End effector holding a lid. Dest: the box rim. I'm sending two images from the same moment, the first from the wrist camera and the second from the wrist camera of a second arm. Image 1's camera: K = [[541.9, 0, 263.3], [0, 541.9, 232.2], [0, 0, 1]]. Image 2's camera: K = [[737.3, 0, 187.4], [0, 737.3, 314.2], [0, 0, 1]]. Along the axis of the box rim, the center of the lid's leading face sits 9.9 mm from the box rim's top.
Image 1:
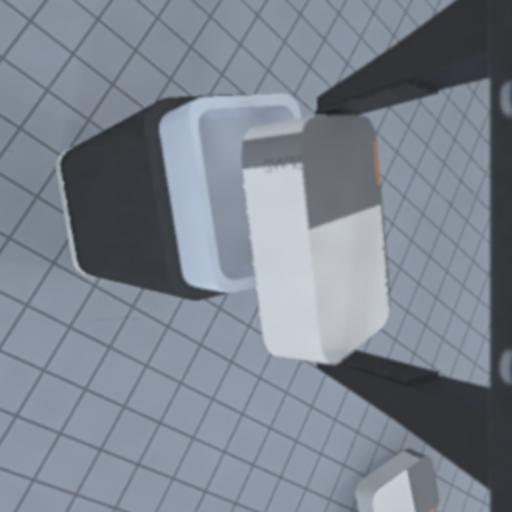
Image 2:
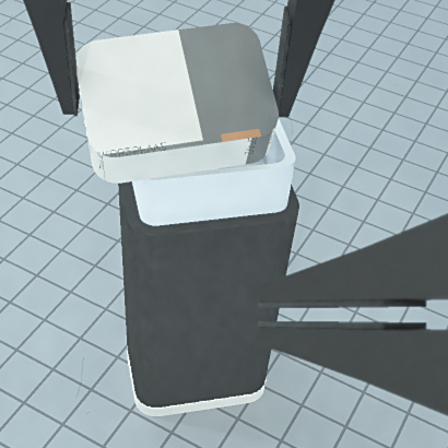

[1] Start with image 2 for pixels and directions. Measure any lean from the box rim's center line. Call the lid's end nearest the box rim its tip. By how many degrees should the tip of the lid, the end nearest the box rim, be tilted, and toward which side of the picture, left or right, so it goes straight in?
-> 2° to the right
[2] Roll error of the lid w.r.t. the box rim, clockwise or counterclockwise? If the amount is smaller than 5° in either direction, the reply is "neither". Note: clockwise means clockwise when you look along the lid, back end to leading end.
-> neither
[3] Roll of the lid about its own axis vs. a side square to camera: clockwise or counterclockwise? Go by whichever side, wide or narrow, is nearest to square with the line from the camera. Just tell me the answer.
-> counterclockwise
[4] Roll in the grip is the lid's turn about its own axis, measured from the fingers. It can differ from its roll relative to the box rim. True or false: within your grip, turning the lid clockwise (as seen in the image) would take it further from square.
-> False
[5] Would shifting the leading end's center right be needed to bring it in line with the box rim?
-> yes
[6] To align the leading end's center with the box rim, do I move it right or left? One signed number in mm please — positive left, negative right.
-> -10.2
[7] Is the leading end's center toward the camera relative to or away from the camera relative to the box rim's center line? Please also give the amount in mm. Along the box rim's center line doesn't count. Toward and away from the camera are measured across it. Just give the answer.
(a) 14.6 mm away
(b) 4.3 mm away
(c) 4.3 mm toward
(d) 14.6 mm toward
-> c
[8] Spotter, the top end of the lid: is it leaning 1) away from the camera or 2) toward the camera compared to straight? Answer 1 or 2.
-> 2
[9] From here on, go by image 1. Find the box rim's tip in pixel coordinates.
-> [259, 190]
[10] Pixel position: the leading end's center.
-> [296, 233]
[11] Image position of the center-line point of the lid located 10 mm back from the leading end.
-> [336, 233]
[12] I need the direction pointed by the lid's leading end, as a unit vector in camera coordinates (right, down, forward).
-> [-0.81, 0.01, 0.58]
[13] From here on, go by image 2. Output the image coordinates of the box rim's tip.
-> [209, 139]
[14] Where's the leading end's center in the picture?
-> [174, 117]
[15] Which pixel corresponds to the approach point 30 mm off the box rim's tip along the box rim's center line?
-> [216, 43]
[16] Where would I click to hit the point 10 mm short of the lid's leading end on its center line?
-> [175, 96]
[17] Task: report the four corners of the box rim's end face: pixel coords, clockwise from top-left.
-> [125, 114], [270, 101], [299, 165], [141, 181]
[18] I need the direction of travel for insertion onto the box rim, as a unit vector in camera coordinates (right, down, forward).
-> [-0.03, 0.64, 0.77]
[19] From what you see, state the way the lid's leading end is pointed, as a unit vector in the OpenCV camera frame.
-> [-0.05, 0.30, 0.95]
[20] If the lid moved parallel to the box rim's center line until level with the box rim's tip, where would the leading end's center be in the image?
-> [174, 146]
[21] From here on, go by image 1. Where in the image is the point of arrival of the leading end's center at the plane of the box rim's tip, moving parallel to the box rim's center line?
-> [272, 233]
